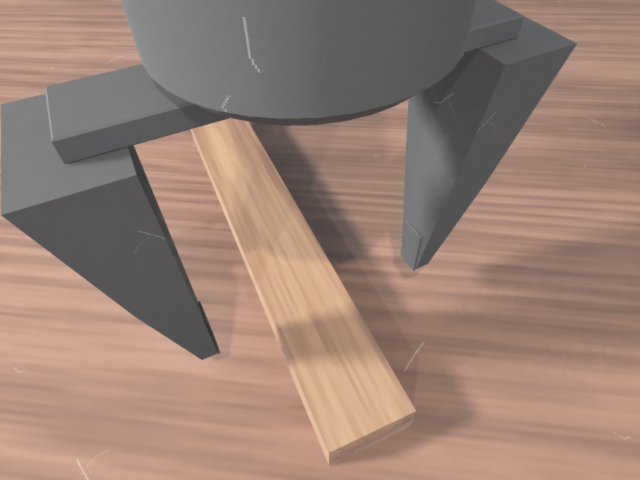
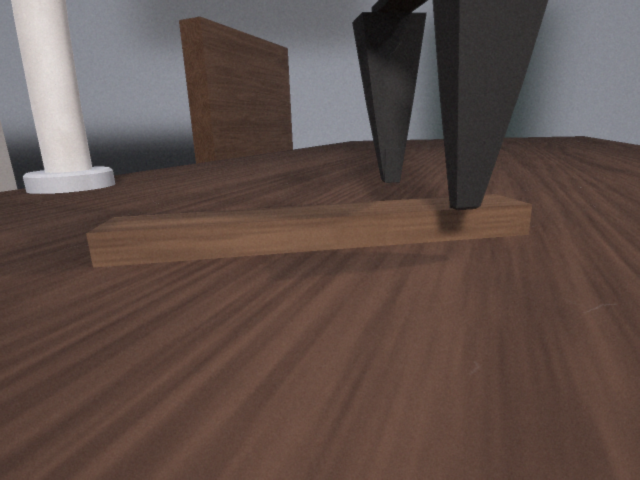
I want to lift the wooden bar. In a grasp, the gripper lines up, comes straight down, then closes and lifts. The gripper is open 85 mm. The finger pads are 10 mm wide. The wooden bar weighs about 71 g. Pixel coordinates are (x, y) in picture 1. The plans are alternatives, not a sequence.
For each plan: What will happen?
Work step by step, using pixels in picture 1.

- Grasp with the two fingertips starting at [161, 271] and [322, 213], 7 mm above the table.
Way in: clear.
The fingers overlap it by 9 mm from their tips.
Width at the pads: 33 mm
Once gripped, the pads press on it head-on.
Weight: about 71 g
Center of mass: [270, 233], 2 mm horizontally from the middle of where it's gripped
The pads can hold that.
Answer: It's held firmly, and lifts cleanly.

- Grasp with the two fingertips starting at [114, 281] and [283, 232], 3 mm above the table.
Way in: a finger hits the wooden bar at [280, 209].
Answer: A finger hits the wooden bar on the way in.

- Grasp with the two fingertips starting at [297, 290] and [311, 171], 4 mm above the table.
Way in: a finger hits the wooden bar at [307, 276].
Answer: A finger hits the wooden bar on the way in.
